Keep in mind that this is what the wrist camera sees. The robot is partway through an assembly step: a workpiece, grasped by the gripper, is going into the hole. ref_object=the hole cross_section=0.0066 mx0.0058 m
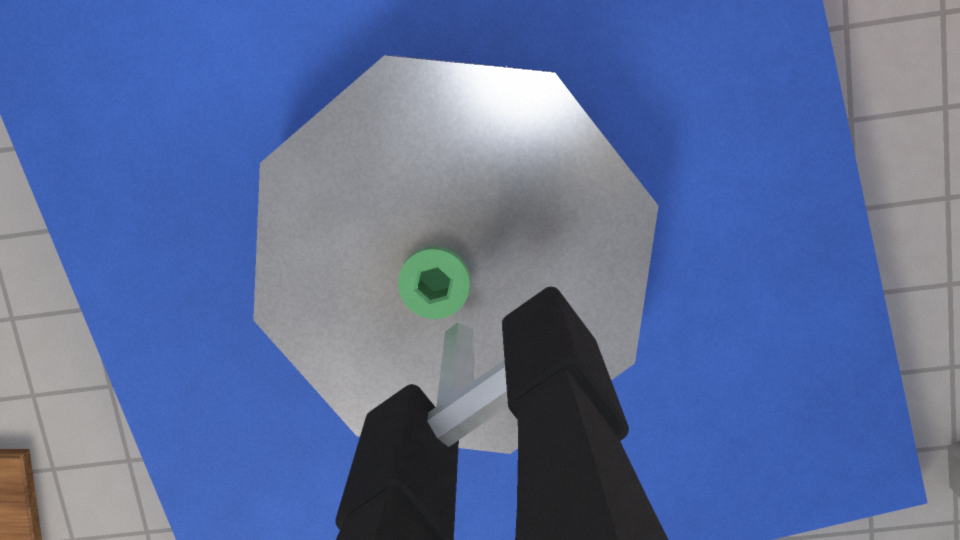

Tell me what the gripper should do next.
Tilt the workpiece's tail end 3.2° to the left, pivoting on its tip. Roll it 19.7° clockwise, as seen from its tail end. Shift the workpiece 7.5 mm to the left and 5.0 mm toward the viewer. Then slide it straight in.
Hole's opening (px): (433, 284)
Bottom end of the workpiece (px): (459, 336)
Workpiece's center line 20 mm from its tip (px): (457, 378)
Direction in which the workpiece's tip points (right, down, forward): [0.00, -0.26, 0.97]
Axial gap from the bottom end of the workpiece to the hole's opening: 9.7 mm
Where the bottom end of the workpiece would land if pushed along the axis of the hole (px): (463, 321)
